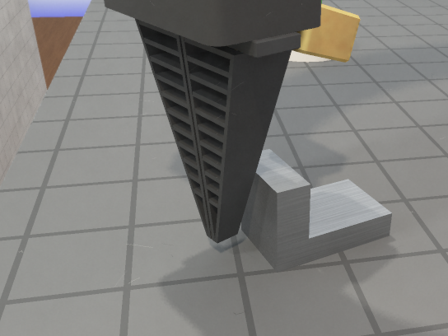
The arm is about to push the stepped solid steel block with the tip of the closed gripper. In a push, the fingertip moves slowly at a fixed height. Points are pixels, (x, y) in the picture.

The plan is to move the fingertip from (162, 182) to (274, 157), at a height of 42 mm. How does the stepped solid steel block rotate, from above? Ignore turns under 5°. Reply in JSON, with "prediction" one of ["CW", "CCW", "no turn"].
{"prediction": "CW"}
